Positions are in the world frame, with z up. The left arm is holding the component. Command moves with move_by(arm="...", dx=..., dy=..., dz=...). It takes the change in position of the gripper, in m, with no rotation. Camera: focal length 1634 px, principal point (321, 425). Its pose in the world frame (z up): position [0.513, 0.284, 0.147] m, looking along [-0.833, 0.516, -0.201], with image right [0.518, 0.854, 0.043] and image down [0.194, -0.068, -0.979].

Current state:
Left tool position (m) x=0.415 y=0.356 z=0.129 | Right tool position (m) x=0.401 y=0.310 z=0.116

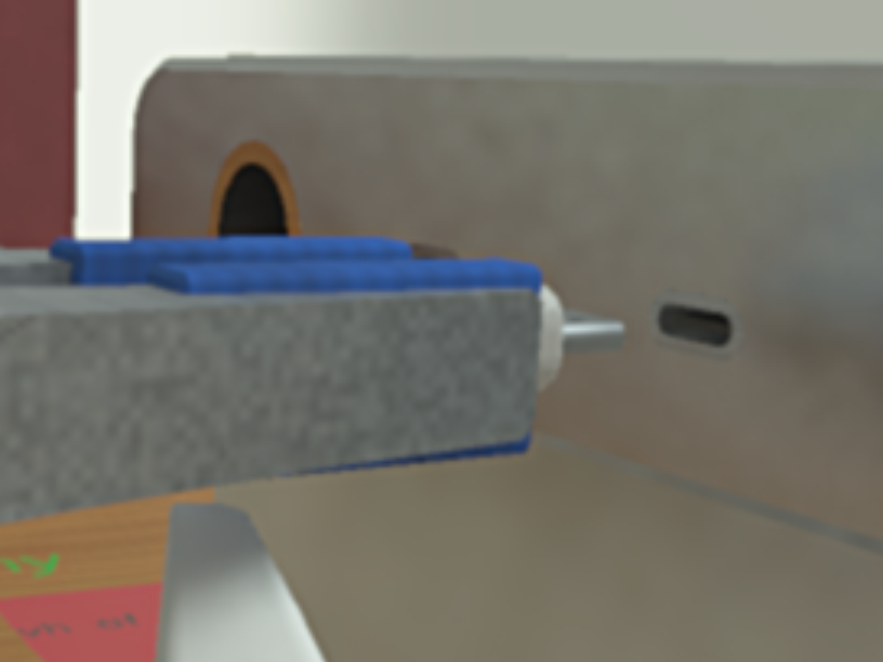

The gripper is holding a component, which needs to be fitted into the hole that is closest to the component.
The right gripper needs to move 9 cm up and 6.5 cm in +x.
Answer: move_by(arm="right", dx=0.065, dy=0.000, dz=0.090)
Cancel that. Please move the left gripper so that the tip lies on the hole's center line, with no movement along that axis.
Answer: move_by(arm="left", dx=0.000, dy=0.000, dz=0.000)
